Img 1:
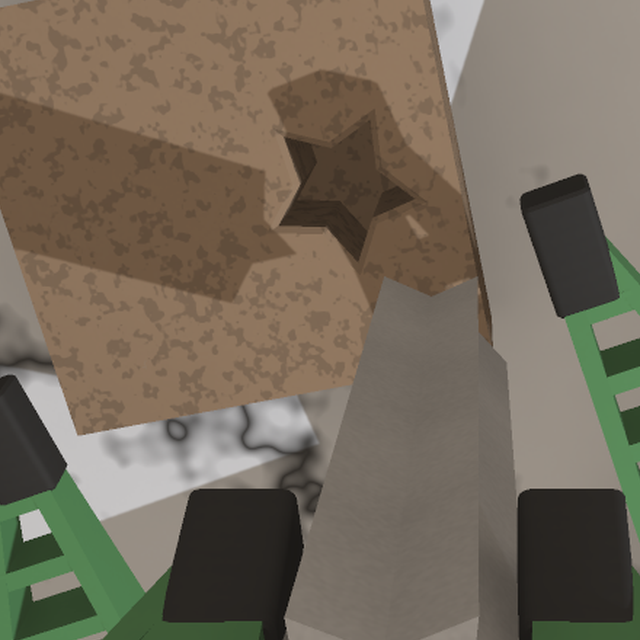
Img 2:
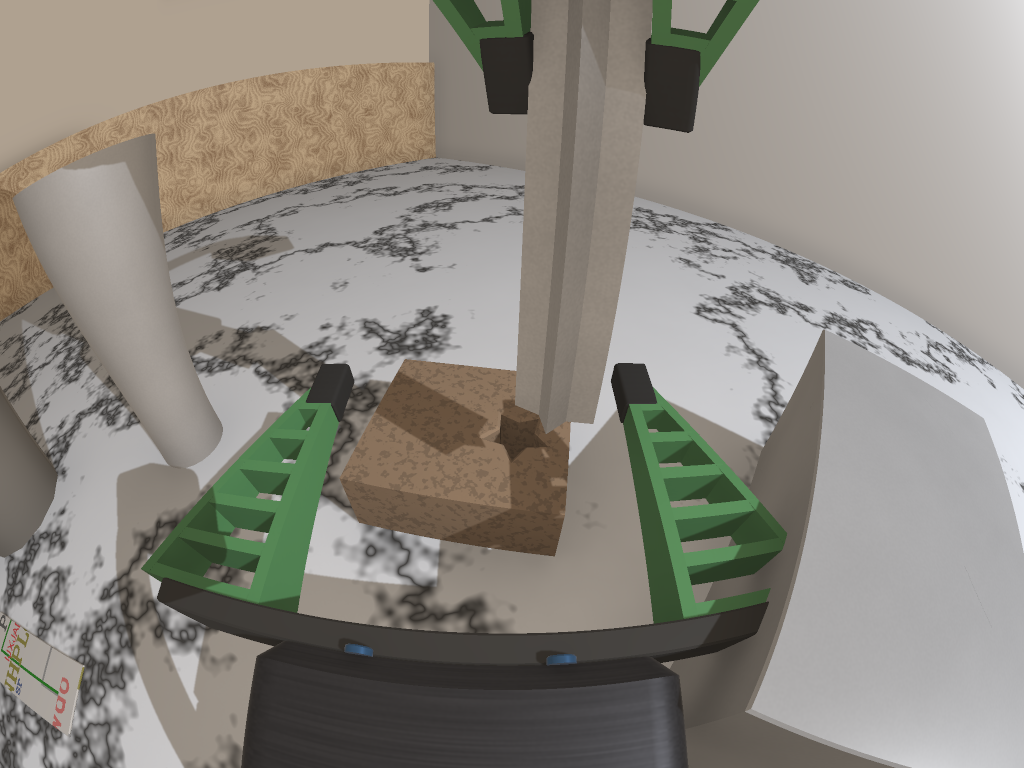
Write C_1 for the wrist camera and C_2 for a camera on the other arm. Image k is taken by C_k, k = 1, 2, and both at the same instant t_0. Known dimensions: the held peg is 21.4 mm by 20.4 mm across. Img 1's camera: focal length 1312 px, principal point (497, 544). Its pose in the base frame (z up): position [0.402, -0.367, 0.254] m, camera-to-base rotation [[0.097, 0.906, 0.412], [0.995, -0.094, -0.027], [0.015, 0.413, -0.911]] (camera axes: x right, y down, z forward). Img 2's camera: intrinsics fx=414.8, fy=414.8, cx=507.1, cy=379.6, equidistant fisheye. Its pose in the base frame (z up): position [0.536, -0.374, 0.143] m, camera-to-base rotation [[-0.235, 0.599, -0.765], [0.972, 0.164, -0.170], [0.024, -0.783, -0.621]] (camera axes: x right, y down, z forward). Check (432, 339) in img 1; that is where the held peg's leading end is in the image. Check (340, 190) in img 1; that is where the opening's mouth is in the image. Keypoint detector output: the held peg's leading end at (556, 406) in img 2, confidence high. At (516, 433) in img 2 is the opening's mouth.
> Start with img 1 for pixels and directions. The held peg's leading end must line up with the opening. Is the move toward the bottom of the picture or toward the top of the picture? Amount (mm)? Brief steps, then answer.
Tip at (432, 339), opening at (340, 190)
Gap along the axis ≈ 31.1 mm
Pushed straight in, it lands at (438, 288)
Its miss has a component of 98.0 px toward the bottom of the picture
Scale that way ≈ 6.17 px/mm
Offset = 98.0 / 6.17 = 15.9 mm
Final answer: 15.9 mm up
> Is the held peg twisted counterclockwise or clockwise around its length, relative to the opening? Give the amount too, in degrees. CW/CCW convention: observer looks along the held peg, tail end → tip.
11° clockwise
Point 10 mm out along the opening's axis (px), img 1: (334, 201)
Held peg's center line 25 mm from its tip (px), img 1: (426, 391)
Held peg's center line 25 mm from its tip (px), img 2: (567, 325)
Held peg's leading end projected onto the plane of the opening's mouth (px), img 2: (546, 478)
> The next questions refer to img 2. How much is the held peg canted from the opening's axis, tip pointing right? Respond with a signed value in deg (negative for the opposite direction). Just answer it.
0
